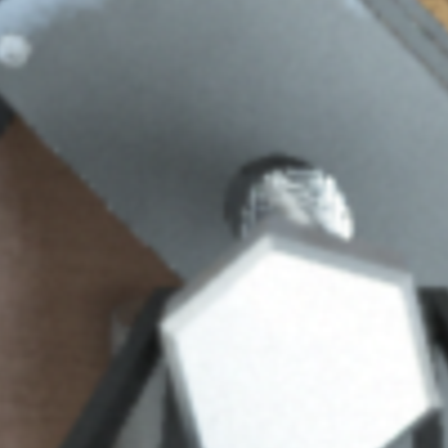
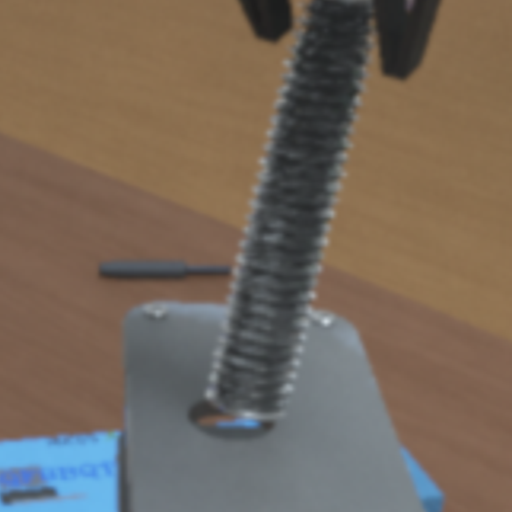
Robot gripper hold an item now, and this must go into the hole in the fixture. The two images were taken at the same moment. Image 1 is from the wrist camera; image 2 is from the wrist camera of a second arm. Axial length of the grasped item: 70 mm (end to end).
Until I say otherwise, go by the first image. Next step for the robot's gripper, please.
Swing the item's rear end 11 deg away from the camera, pivoting on its tip. Move the item 0.22 cm left. Then guide it straight in.
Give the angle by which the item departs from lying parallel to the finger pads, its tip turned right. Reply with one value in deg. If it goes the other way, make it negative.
0
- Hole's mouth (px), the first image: [277, 205]
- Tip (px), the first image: [296, 215]
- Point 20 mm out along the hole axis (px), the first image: [273, 269]
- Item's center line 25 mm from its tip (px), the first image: [297, 256]
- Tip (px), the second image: [244, 405]
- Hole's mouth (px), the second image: [231, 418]
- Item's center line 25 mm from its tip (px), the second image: [284, 238]
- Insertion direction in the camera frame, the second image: [-0.13, 0.88, 0.46]
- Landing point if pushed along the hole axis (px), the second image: [242, 423]
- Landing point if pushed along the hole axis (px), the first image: [296, 206]
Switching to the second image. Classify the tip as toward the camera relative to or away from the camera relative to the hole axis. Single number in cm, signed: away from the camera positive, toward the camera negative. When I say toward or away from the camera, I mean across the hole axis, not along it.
-0.13
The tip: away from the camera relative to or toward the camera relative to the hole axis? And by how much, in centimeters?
0.13 cm toward
